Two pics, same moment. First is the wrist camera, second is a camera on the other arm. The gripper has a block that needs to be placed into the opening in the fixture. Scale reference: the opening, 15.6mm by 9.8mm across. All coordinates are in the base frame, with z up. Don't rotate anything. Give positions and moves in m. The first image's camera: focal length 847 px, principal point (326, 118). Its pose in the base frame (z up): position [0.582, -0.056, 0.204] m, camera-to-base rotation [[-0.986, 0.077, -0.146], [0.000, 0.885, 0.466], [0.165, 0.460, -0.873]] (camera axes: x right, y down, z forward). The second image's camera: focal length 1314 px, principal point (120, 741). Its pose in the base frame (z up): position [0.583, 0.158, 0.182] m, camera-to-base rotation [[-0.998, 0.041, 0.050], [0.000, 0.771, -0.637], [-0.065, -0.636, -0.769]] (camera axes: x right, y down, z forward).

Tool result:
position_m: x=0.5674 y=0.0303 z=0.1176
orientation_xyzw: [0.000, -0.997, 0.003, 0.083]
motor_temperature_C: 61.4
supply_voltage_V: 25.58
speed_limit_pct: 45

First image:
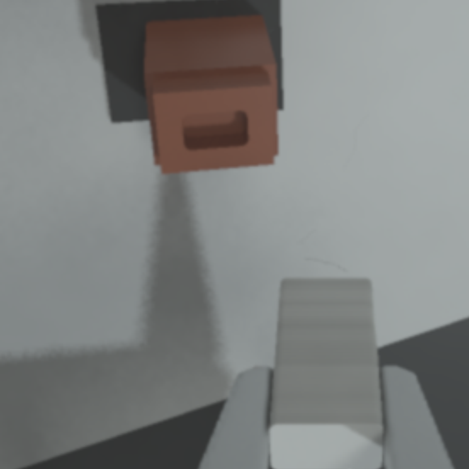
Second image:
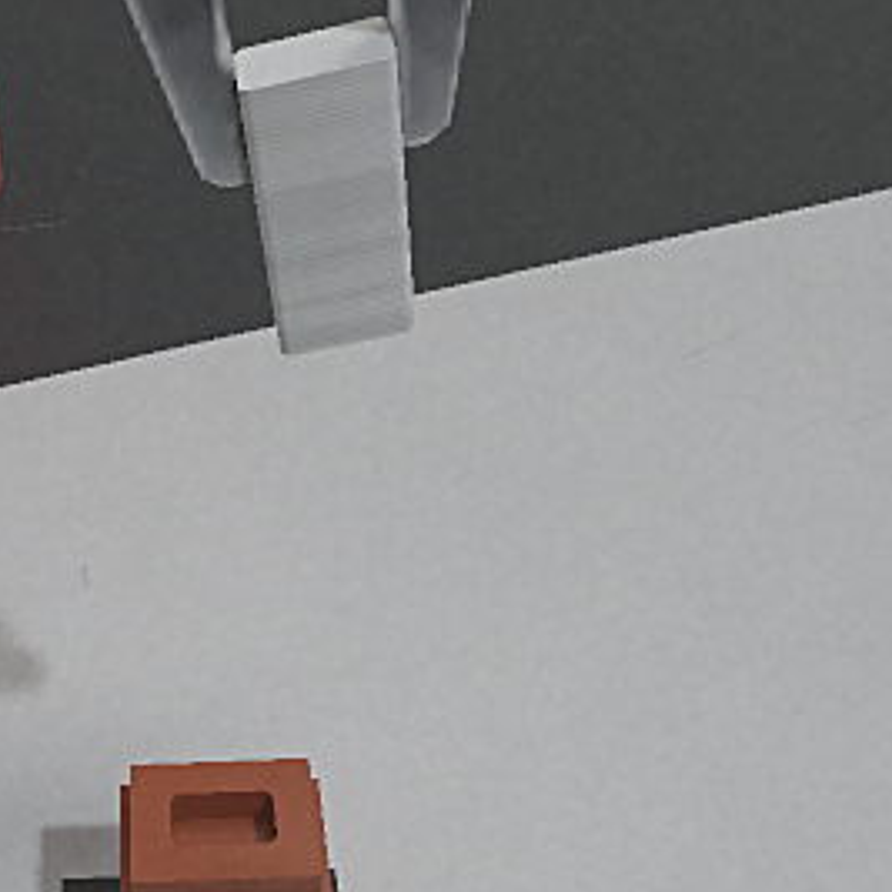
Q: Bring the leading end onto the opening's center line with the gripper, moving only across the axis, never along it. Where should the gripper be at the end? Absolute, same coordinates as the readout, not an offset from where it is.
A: x=0.5815 y=0.0401 z=0.1176
